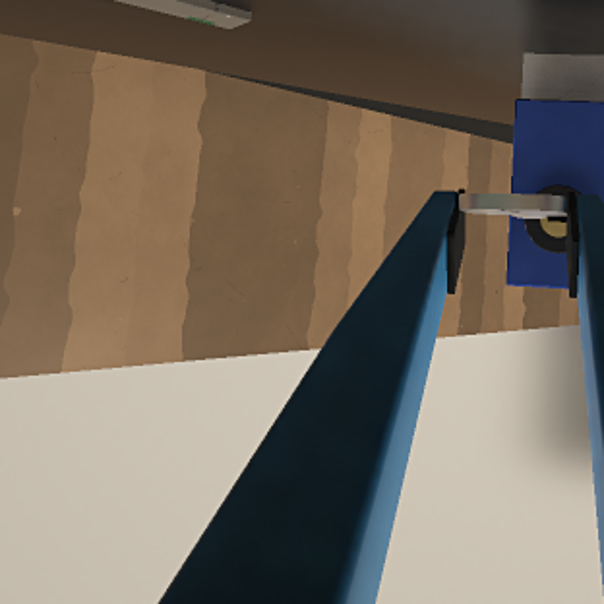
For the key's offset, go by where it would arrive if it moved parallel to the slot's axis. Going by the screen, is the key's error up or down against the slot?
The error is down on the screen.

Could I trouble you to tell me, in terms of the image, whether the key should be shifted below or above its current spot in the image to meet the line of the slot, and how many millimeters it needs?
Above, 3 mm

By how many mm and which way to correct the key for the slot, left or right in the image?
5 mm right

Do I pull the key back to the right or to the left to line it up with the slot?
right

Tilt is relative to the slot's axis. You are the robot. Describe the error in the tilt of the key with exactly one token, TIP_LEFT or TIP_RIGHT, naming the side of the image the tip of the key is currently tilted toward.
TIP_RIGHT
